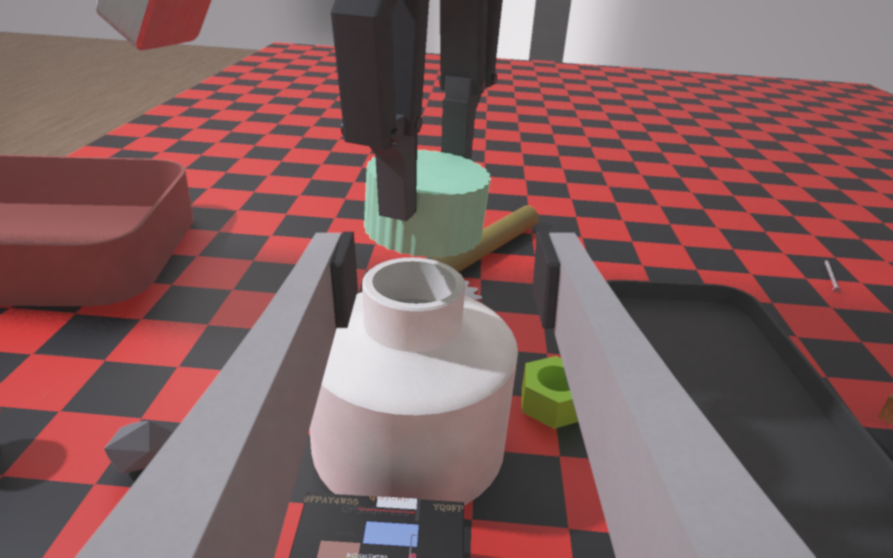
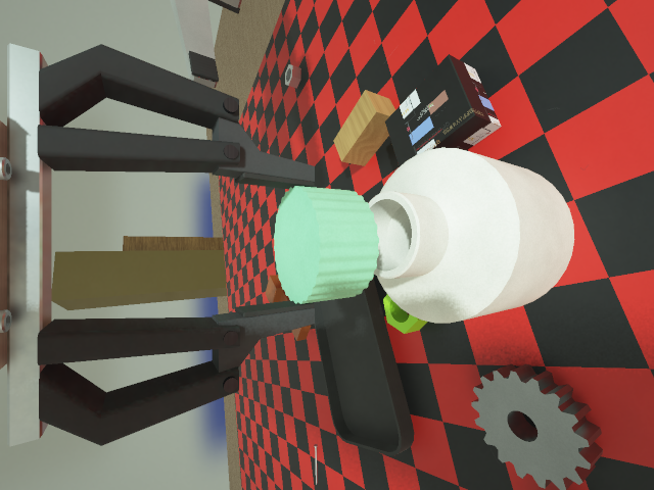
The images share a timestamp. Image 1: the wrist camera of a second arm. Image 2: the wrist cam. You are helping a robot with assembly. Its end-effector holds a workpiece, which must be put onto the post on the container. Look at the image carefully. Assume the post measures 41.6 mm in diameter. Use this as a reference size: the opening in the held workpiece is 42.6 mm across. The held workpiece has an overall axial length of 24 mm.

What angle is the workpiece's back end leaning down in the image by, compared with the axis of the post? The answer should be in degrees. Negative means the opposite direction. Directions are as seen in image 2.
1

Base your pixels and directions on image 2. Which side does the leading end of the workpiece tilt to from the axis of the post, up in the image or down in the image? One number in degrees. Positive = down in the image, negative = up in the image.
-1

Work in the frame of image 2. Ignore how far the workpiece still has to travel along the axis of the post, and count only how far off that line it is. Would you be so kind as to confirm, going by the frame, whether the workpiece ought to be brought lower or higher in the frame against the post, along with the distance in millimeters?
Higher, 4.2 mm

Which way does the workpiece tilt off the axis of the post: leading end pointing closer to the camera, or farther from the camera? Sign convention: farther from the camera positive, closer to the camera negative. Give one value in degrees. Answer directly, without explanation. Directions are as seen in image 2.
-3

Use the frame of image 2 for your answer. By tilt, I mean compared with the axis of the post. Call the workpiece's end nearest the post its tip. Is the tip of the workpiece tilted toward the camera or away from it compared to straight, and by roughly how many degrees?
Toward the camera, 3°

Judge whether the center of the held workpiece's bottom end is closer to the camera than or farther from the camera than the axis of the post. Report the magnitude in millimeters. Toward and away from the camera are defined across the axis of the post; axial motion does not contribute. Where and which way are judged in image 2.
1.1 mm farther

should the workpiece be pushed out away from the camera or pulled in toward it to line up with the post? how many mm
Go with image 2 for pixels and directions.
pulled in toward the camera, 1.1 mm

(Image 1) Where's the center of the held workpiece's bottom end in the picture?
(423, 229)

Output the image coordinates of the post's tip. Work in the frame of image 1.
(414, 281)

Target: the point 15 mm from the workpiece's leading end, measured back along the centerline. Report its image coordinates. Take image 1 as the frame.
(427, 193)

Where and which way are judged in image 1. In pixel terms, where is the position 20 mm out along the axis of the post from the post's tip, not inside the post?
(415, 236)

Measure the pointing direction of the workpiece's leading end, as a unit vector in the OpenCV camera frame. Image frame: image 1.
[-0.11, 0.86, 0.49]

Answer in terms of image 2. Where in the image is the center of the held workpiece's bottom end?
(344, 243)

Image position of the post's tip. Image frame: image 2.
(383, 235)

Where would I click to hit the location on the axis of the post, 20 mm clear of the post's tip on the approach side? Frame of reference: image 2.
(349, 234)

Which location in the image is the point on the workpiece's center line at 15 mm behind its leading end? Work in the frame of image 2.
(314, 244)

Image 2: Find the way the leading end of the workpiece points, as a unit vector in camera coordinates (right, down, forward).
[0.87, -0.02, 0.49]

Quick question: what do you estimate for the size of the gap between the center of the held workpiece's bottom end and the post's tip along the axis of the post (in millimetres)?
21.7

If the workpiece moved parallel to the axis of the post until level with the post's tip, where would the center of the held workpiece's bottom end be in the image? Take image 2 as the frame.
(381, 243)

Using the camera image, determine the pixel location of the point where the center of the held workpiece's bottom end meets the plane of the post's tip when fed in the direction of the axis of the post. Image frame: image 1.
(421, 277)
